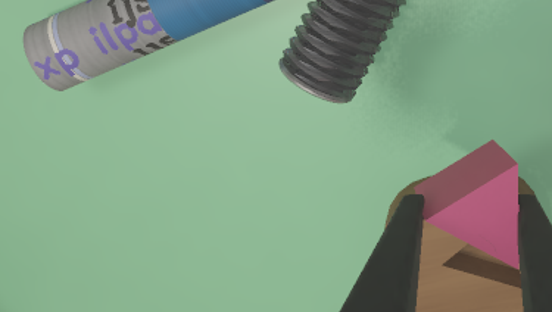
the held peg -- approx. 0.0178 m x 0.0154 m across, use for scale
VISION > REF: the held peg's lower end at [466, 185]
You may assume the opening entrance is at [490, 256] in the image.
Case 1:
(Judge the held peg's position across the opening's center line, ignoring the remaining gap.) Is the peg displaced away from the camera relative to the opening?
No

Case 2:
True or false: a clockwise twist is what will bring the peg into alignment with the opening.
False

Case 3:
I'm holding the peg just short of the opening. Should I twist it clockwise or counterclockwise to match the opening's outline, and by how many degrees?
Counterclockwise, 12 degrees.

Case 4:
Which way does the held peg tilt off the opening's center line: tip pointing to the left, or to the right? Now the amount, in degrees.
Left, 7°

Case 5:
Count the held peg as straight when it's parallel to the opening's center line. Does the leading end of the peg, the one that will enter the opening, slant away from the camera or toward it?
away

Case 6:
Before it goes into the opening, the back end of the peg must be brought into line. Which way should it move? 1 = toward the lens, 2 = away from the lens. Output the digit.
2
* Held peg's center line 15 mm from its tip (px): [476, 201]
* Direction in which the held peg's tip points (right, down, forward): [-0.12, -0.12, 0.99]
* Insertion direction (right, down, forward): [0.00, -0.33, 0.94]
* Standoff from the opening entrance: 11.4 mm
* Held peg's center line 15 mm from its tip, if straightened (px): [466, 218]
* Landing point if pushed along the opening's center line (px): [467, 163]
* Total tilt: 14°
